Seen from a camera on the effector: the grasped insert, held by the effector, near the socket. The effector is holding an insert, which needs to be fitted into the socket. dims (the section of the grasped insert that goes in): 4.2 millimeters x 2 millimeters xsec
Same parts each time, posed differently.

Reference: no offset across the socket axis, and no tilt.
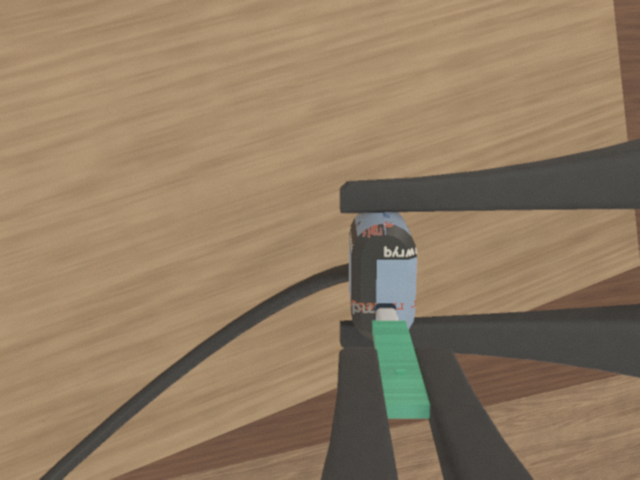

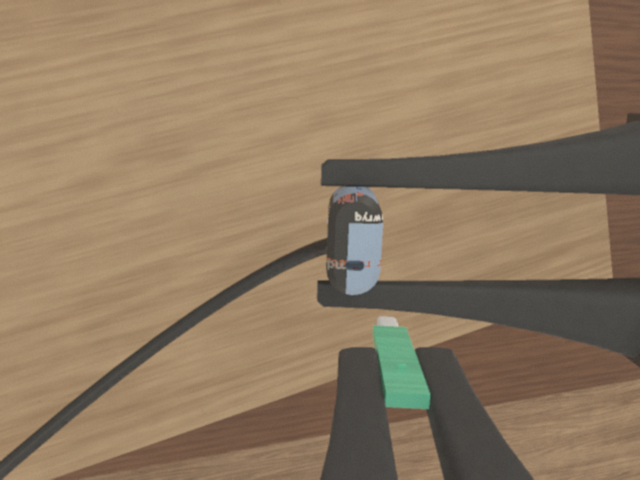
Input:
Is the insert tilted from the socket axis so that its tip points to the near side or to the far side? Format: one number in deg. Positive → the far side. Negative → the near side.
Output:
3
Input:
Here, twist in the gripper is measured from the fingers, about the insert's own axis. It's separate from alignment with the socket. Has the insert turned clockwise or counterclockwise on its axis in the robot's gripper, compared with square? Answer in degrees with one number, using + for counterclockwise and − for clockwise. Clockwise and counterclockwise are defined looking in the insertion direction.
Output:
-3
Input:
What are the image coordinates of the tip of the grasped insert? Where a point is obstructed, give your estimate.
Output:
(386, 321)

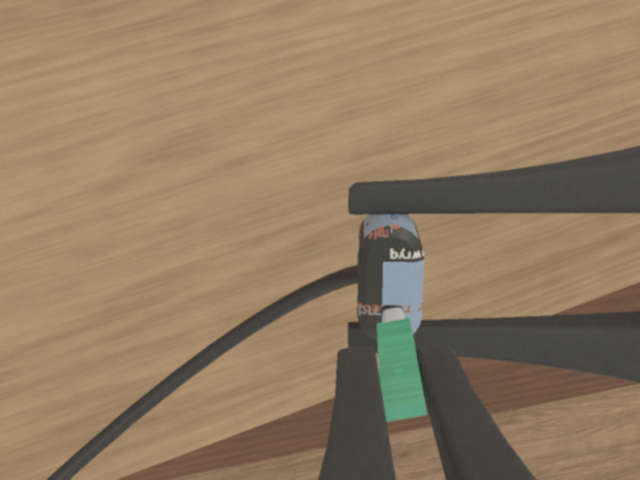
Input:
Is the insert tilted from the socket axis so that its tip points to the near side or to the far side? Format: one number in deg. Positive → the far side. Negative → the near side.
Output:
0
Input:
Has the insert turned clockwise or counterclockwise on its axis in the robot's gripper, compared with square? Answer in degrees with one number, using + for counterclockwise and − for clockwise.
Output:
12
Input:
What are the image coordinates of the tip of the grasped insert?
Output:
(392, 312)

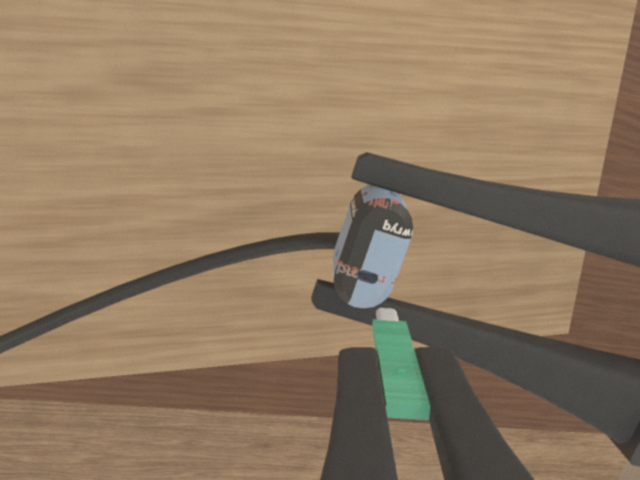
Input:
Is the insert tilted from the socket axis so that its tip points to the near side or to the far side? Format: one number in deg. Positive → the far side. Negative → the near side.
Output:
0
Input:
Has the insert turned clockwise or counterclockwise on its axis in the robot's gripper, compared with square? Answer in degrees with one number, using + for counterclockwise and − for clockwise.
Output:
-4
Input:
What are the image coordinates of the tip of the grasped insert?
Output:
(386, 312)

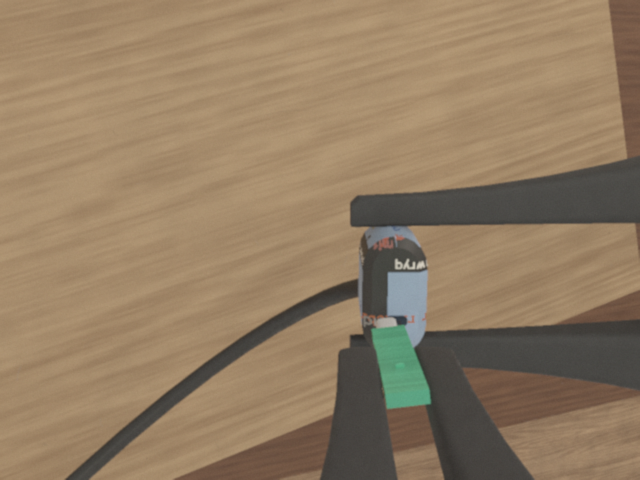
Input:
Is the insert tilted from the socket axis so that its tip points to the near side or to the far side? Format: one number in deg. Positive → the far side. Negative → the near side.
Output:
4
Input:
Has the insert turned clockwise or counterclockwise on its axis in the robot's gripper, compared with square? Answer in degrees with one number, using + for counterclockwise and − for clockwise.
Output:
7
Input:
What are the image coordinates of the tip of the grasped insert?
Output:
(385, 322)
